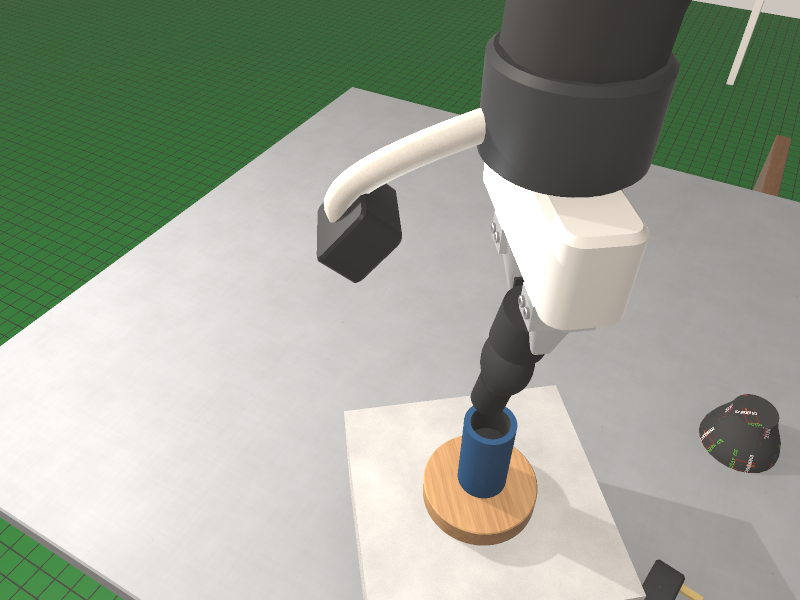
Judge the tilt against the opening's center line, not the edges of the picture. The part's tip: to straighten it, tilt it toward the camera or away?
Toward, by 6.4°.
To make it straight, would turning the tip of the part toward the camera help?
Yes
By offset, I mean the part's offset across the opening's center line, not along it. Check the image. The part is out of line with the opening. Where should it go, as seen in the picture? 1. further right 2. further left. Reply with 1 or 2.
1
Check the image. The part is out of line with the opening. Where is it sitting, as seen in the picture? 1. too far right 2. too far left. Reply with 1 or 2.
2
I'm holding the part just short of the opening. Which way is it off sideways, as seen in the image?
Left.
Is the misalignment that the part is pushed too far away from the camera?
Yes
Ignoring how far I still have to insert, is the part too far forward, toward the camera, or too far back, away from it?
It's too far back.
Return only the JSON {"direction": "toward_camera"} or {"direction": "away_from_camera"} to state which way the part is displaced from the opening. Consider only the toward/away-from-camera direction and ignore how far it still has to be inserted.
{"direction": "away_from_camera"}
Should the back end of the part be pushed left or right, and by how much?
Left, 9.9°
